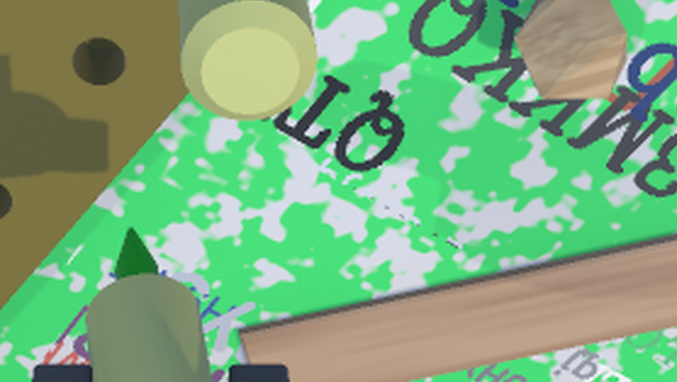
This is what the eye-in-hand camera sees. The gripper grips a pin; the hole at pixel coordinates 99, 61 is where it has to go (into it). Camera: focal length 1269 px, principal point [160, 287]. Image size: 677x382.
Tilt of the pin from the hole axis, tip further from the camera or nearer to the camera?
nearer

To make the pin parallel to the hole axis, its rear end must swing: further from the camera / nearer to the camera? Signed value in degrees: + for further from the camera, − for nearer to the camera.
-2

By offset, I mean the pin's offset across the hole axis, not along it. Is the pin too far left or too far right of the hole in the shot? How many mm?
Right, 5 mm

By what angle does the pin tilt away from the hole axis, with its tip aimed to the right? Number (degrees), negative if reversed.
-6

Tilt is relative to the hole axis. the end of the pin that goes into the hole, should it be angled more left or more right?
right

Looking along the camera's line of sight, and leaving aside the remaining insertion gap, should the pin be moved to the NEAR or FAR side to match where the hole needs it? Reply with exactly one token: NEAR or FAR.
NEAR

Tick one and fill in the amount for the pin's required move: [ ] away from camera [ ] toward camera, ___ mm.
Toward camera, 11 mm
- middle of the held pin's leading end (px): [130, 229]
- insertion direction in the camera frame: [0.00, -0.63, 0.78]
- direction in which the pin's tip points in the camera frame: [-0.10, -0.66, 0.74]
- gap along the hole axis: 23 mm
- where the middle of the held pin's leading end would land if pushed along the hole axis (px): [133, 134]
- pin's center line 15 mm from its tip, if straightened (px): [128, 303]
